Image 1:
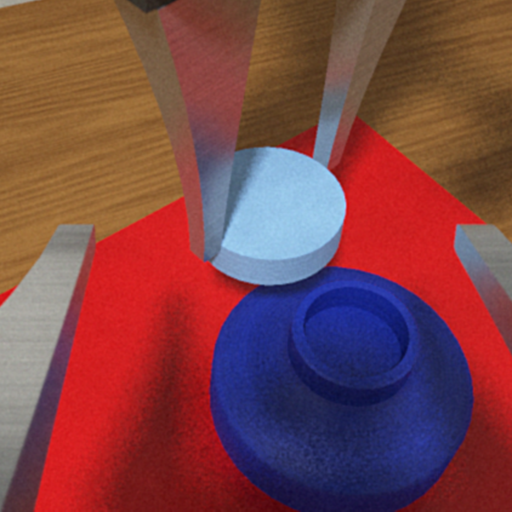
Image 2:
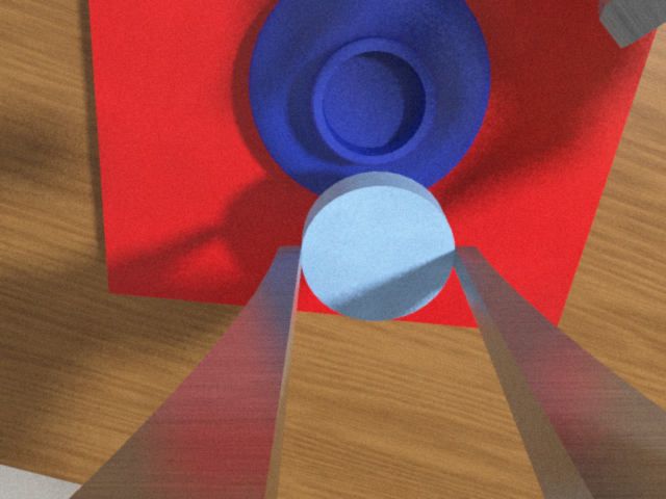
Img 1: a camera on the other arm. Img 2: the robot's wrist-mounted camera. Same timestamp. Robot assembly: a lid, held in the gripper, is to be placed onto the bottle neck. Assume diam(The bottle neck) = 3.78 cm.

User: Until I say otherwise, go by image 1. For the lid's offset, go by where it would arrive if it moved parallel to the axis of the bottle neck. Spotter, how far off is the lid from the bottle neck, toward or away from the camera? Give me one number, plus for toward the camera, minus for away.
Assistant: -19.3 mm
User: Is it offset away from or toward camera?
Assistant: Away
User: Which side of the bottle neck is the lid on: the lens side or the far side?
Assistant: the far side
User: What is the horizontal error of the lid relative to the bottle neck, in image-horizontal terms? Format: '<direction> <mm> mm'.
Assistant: left 32.7 mm
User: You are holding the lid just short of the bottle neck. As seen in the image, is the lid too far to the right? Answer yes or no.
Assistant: No
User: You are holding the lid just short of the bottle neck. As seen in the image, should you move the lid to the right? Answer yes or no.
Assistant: Yes
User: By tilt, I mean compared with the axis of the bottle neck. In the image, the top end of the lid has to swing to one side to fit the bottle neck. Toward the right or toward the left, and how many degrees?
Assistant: Toward the right, 2.6°
